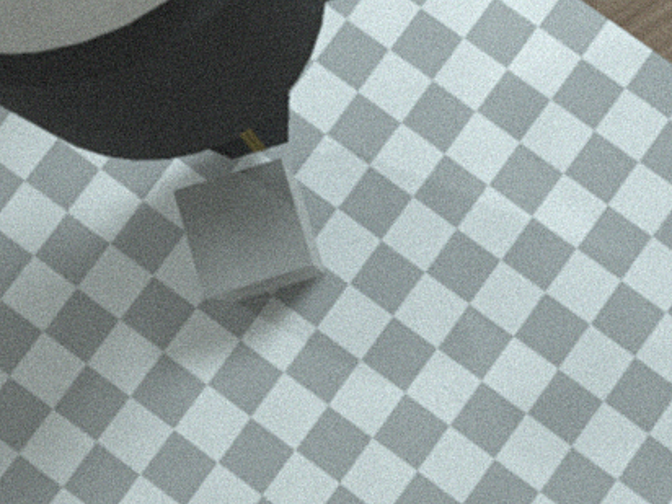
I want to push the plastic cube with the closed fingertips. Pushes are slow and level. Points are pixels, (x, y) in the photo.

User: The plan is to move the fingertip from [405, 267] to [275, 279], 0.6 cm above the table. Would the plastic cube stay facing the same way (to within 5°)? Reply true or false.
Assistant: false
